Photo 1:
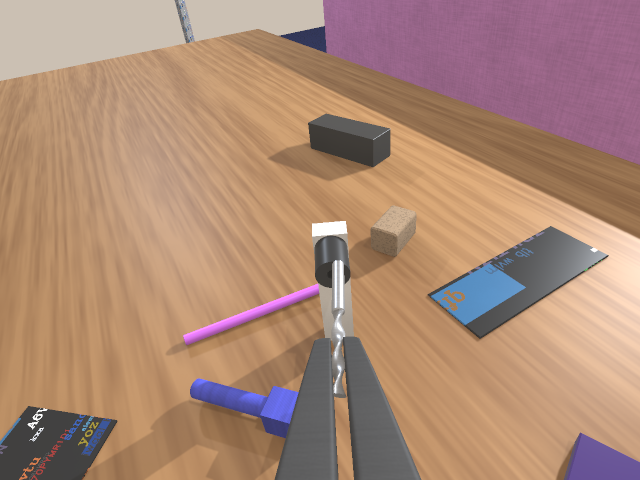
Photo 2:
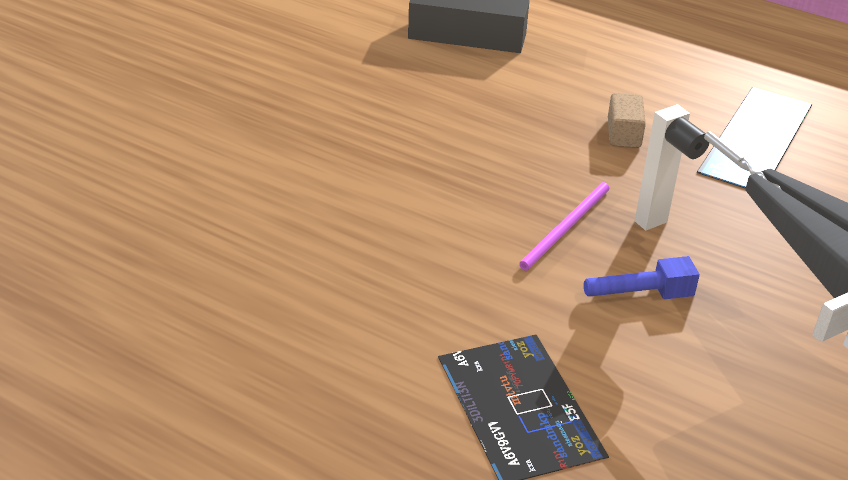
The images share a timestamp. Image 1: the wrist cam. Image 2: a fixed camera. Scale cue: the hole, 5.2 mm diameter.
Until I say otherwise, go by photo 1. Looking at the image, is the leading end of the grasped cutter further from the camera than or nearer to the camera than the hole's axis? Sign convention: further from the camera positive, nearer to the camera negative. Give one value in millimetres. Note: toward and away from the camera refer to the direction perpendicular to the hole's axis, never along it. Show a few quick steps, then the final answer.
Photo 1: leading end at (338, 263), hole at (332, 275)
Photo 2: leading end at (707, 134), hole at (698, 146)
Let g be the gap along the axis, d the offset away from photo 1's camera, and s the offset to the right in photo 1
s ≈ 2.6 mm
In photo 1 it looks -4.5 mm out along the axis: 0.68 g + 0.74 d - 0.01 s = -4.5
In photo 2 it looks -7.6 mm across the axis (down is positive): 0.76 d - 0.65 s = -7.6
Solving: g = 1.9 mm, d = -7.8 mm
Answer: -7.8

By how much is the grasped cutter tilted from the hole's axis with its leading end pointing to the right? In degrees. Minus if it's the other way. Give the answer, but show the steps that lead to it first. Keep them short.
Leading end at (338, 263)
50 mm back along its center line: (338, 364)
If it were straight, that would be at (346, 364)
The difference has a component of 8.3 px to the left
At about 3.06 px/mm, that's 8.3 / 3.06 = 2.7 mm
Its back end leans asin(2.7 / 50) = 3° that way, so its leading end points to the right
Answer: 3

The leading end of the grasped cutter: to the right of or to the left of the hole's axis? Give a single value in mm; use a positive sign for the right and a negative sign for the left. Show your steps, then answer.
Leading end at (338, 263), hole at (332, 275)
Gap along the axis ≈ 1.7 mm
Pushed straight in, it lands at (337, 261)
Its miss has a component of 6.1 px to the right
Scale that way ≈ 2.31 px/mm
Offset = 6.1 / 2.31 = 2.6 mm
Answer: 2.6
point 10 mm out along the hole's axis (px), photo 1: (333, 291)
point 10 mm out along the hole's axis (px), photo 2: (711, 156)
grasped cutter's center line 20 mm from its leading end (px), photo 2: (731, 154)
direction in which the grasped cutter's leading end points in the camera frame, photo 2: [-0.47, -0.57, 0.67]
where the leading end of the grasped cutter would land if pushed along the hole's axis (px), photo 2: (705, 133)

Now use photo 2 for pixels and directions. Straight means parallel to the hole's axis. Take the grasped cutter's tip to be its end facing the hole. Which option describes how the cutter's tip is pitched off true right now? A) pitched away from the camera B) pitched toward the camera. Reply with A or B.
A

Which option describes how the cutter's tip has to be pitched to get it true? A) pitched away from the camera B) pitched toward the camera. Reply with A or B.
B
